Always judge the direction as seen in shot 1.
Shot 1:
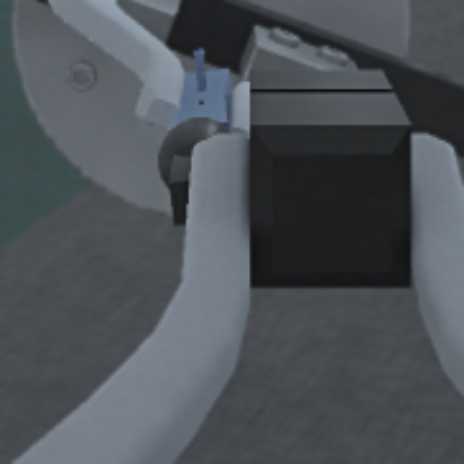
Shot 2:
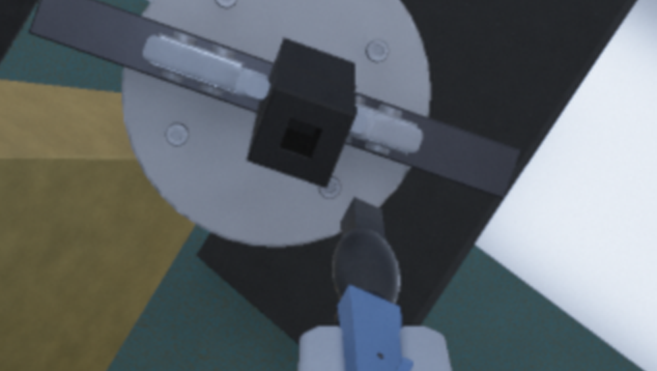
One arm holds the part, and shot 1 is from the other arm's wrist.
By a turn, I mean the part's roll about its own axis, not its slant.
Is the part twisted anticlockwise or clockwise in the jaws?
Anticlockwise

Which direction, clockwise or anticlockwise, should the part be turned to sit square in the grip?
Clockwise
